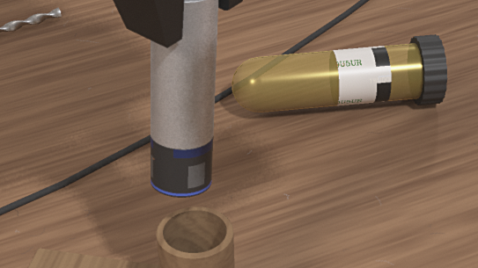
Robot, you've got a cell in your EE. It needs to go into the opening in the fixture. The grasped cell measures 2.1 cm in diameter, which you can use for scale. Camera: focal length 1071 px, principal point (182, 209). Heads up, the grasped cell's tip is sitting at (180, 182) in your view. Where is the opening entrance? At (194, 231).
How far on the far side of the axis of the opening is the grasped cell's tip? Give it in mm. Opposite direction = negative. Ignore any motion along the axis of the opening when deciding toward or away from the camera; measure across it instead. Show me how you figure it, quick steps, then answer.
Tip at (180, 182), opening at (194, 231)
Gap along the axis ≈ 17.7 mm
Pushed straight in, it lands at (183, 220)
Its miss has a component of 11.2 px further from the camera
Scale that way ≈ 1.89 px/mm
Offset = 11.2 / 1.89 = 5.9 mm
So: 5.9
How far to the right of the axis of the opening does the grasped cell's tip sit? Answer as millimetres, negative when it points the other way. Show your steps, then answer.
Tip at (180, 182), opening at (194, 231)
Gap along the axis ≈ 17.7 mm
Pushed straight in, it lands at (183, 220)
Its miss has a component of 10.4 px to the left
Scale that way ≈ 2.85 px/mm
Offset = 10.4 / 2.85 = 3.6 mm
So: -3.6
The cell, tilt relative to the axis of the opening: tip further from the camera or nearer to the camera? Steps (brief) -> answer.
If it were straight, the cell would be seen about 51° from end-on
It's seen about 58° from end-on
Its top leans 58 - 51 = 7° further from the camera, so its tip points nearer to the camera
So: nearer
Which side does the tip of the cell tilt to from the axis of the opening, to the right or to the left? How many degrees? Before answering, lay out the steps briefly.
Tip at (180, 182)
50 mm back along its center line: (183, 47)
If it were straight, that would be at (172, 58)
The difference has a component of 12.0 px to the right
At about 3.18 px/mm, that's 12.0 / 3.18 = 3.8 mm
Its top leans asin(3.8 / 50) = 4° that way, so its tip points to the left
So: 4° left
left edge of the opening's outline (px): (162, 233)
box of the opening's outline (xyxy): [163, 210, 226, 253]
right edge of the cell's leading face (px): (211, 181)
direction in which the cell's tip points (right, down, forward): [-0.02, 0.84, 0.55]
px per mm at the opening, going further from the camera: 1.9
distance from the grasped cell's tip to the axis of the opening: 7.0 mm
